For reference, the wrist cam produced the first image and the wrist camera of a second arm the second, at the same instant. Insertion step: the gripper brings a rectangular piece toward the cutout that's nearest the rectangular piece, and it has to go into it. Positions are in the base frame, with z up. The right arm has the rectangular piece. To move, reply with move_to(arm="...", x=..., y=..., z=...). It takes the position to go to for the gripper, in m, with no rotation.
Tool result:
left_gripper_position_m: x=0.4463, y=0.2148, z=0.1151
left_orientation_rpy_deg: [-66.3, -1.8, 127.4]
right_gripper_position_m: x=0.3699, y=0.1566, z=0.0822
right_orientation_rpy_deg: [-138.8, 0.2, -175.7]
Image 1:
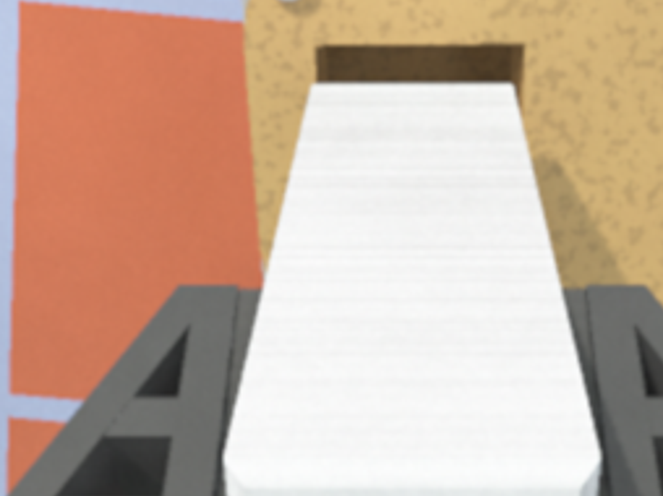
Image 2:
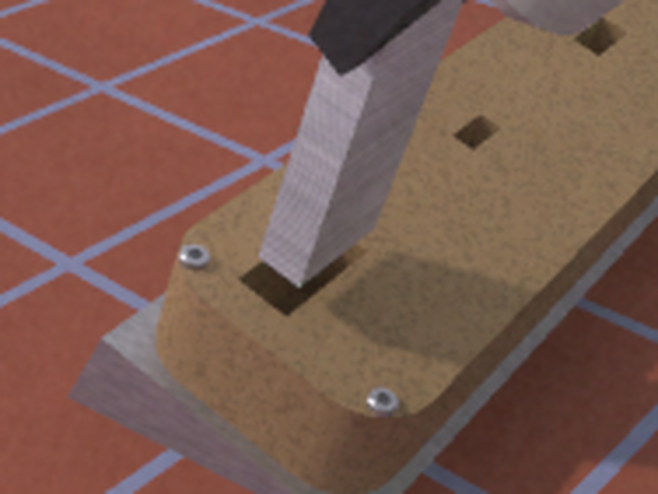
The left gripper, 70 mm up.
move_to(arm="left", x=0.4463, y=0.2148, z=0.1851)
